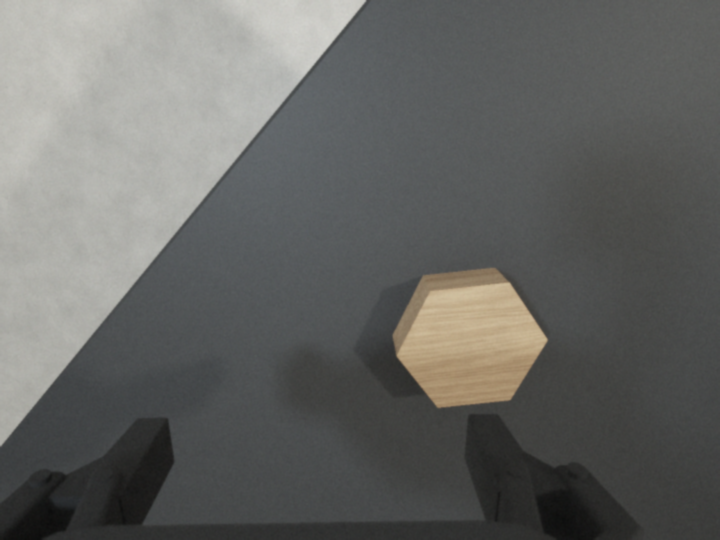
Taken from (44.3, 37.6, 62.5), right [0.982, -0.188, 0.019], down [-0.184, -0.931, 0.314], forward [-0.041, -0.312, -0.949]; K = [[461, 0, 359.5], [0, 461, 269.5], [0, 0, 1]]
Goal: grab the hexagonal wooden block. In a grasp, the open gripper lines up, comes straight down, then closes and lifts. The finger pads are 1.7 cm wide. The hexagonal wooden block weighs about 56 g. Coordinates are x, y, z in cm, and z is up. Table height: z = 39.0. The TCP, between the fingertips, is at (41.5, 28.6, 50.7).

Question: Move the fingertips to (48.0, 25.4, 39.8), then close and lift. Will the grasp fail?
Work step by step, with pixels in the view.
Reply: Open fingertips: (377, 334) and (541, 333)
Their height above the table: 0.8 cm
Way in: clear.
The fingers overlap it by 1.6 cm from their tips.
Width at the pads: 7.6 cm
Once gripped, the pads press on it head-on.
Weight: about 56 g
Center of mass: (466, 337), 0.1 cm horizontally from the middle of where it's gripped
The pads can hold that.
Answer: No

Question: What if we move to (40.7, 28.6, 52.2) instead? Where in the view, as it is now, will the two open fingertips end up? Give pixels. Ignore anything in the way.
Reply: (120, 483) and (448, 478)

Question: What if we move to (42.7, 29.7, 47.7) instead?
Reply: (222, 353) and (473, 350)

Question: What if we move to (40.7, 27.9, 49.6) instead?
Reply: (166, 440) and (434, 437)

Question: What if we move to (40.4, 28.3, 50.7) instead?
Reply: (139, 456) and (431, 452)

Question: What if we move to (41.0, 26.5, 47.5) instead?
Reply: (206, 431) and (439, 429)

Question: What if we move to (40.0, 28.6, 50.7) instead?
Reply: (123, 449) and (417, 445)
